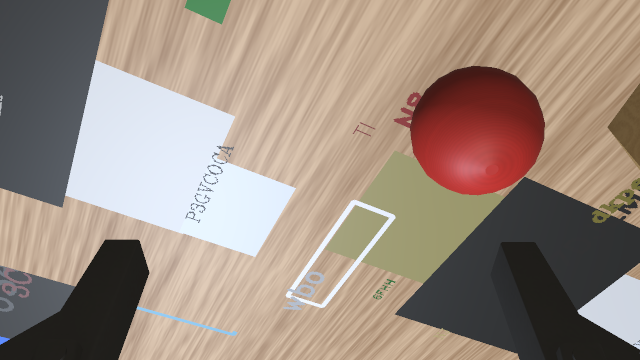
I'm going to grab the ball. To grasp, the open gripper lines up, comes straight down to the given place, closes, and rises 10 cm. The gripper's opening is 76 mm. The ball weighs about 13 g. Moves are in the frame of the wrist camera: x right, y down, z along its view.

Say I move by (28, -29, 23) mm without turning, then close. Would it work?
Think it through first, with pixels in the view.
Open fingertips: (280, 133) and (569, 135)
Their height above the table: 20 mm
Way in: clear.
The fingers overlap it by 14 mm from their tips.
Width at the pads: 33 mm
Once gripped, the pads press on it about 10° from head-on.
Weight: about 13 g
Center of mass: (474, 131), 1 mm horizontally from the middle of where it's gripped
The pads can hold that.
Answer: Yes

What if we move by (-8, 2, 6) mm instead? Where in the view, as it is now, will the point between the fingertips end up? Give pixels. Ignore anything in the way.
(285, 260)
